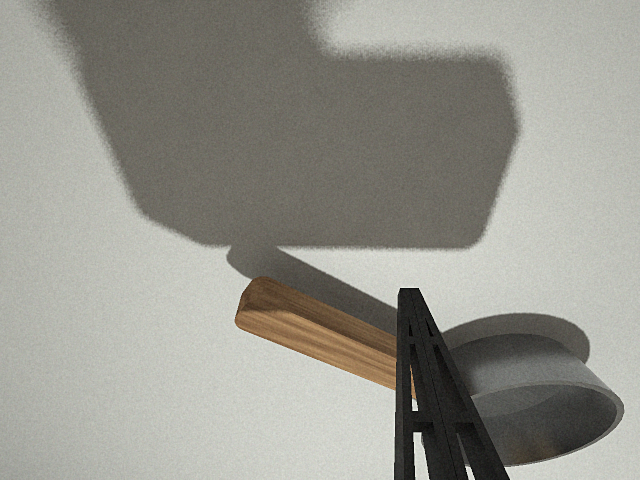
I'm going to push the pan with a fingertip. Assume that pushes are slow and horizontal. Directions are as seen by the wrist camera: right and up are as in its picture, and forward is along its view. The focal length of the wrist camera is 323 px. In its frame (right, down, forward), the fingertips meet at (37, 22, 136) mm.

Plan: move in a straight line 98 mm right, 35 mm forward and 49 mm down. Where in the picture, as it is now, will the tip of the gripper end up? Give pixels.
(575, 373)

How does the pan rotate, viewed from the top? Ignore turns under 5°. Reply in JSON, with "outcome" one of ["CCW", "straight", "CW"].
{"outcome": "CW"}

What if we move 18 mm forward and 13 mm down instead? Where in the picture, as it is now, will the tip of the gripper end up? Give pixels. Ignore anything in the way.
(397, 313)

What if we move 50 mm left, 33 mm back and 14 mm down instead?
(278, 351)
